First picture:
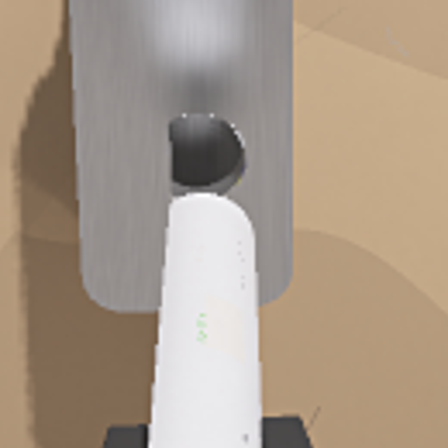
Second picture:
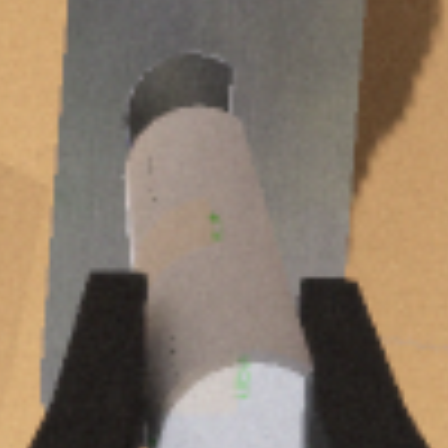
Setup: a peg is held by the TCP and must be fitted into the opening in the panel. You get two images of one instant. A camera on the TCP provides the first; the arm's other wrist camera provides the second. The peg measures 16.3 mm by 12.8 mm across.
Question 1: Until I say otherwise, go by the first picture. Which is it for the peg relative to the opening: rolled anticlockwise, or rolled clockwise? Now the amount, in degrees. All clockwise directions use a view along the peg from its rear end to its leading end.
anticlockwise, 1°
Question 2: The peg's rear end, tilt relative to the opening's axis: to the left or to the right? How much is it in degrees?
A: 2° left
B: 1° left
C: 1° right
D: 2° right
A
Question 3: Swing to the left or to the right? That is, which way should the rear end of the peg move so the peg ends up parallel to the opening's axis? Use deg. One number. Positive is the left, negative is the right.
-2
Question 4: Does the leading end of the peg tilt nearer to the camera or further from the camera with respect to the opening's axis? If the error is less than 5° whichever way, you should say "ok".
ok
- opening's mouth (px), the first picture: (197,159)
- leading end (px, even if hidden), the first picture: (202,239)
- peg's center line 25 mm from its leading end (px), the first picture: (199,316)
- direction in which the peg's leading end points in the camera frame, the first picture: [-0.01, -0.26, 0.97]
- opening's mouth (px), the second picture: (191,119)
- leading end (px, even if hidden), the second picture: (196,175)
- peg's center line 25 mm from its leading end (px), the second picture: (210,247)
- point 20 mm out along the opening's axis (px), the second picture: (194,156)
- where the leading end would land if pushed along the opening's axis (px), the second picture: (191,119)
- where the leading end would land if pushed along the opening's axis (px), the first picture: (197,159)
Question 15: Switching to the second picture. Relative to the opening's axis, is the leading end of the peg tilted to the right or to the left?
left
